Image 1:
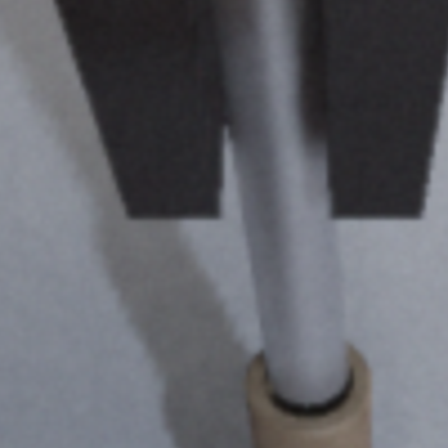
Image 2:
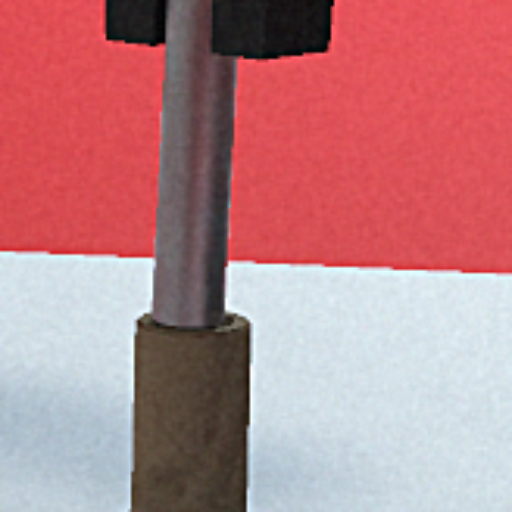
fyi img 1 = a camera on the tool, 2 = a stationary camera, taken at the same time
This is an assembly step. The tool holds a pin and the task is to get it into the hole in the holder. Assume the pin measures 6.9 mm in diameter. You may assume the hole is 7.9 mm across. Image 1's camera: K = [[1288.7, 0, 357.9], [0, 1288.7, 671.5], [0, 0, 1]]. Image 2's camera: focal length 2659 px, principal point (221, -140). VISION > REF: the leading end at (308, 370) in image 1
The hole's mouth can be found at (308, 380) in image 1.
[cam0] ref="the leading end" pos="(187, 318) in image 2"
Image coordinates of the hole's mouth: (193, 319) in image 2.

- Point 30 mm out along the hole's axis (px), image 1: (291, 104)
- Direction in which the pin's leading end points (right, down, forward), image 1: [0.03, 0.38, 0.92]
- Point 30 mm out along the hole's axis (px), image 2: (200, 7)
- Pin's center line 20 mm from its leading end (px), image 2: (198, 110)
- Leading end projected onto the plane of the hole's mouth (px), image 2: (187, 321)
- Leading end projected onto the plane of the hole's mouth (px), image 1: (308, 372)
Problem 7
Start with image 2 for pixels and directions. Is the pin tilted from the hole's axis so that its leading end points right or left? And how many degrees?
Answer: 2 deg left
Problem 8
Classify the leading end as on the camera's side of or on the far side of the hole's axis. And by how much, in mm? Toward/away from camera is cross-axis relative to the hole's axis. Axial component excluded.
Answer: 0.6 mm to the camera's side
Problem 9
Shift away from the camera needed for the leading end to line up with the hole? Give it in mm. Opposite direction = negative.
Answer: 0.6
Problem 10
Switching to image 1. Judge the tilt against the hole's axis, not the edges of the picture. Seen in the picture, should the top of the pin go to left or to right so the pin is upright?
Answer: right
